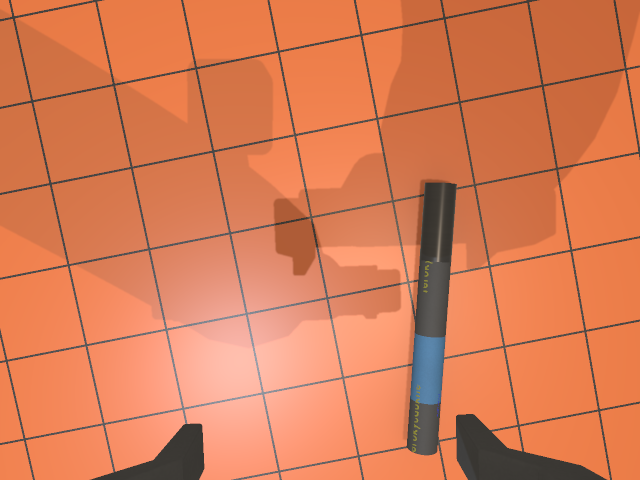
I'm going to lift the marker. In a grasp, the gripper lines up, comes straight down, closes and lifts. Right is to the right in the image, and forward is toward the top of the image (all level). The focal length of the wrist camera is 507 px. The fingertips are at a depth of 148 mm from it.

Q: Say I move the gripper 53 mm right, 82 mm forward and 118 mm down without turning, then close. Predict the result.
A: It's held firmly, and lifts cleanly.
